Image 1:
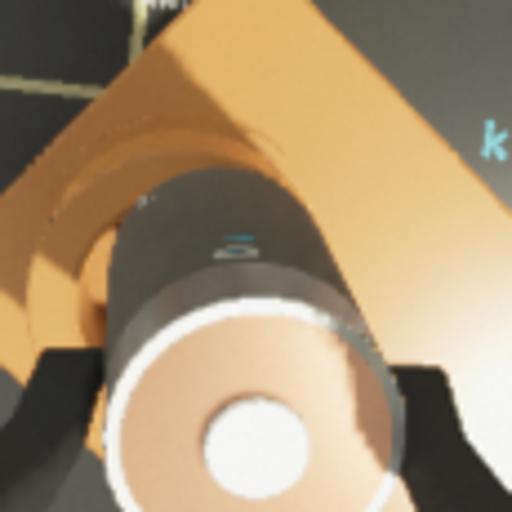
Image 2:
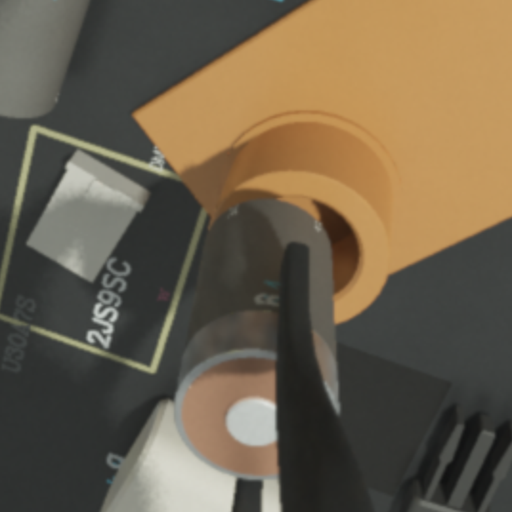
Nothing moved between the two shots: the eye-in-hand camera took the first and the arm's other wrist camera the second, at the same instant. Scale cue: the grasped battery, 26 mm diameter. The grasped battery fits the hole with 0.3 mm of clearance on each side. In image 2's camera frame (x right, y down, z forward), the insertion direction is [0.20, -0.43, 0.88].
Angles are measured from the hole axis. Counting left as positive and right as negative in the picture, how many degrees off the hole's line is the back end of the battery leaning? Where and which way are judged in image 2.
-6°

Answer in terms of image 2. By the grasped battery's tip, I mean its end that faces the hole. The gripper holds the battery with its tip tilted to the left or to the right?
The tip is tilted to the left.

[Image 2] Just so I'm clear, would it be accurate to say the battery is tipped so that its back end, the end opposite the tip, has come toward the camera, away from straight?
Yes

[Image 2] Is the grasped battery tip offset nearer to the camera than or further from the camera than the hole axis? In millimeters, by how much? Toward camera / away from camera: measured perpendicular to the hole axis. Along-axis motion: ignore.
Nearer, 3.9 mm
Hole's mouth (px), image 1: [183, 307]
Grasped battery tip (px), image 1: [218, 274]
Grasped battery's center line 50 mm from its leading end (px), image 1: [256, 444]
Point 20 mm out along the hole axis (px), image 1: [185, 345]
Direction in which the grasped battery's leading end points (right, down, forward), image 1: [-0.02, -0.27, 0.96]
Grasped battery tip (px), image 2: [267, 254]
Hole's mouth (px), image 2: [296, 253]
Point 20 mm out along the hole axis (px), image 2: [284, 307]
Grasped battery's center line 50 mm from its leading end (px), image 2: [255, 418]
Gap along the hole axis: 9.0 mm
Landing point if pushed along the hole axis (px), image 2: [273, 231]
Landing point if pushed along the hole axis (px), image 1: [216, 260]
